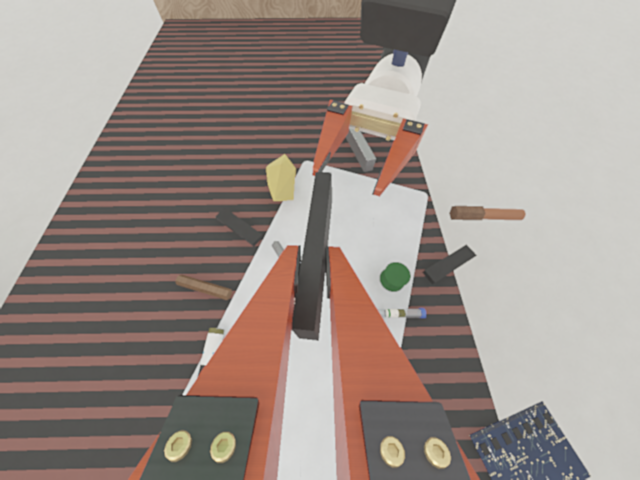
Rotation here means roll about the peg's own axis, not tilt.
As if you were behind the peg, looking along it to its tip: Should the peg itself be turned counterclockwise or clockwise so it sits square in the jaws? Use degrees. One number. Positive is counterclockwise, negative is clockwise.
-6
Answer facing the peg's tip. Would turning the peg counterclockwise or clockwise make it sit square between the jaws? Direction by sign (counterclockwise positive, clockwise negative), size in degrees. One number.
+6
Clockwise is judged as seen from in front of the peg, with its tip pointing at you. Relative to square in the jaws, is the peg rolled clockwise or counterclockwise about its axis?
Clockwise
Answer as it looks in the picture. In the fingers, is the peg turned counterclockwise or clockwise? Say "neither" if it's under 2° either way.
Counterclockwise
